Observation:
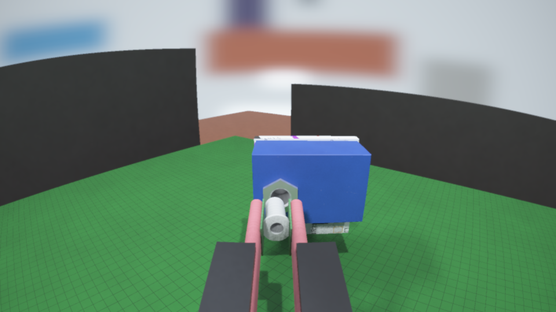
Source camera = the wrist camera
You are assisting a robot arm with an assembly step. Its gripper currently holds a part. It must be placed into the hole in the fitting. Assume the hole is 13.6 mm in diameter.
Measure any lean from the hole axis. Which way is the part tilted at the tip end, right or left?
Left
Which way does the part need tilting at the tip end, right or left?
Right
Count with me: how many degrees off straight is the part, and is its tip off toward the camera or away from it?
3 degrees, away from the camera.
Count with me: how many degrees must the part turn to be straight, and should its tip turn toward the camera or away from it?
3 degrees, toward the camera.
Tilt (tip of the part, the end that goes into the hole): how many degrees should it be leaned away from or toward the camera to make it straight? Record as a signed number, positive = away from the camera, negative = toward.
-3°
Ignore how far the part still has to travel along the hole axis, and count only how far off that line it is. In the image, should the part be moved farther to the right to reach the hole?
Yes
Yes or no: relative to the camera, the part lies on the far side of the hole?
No
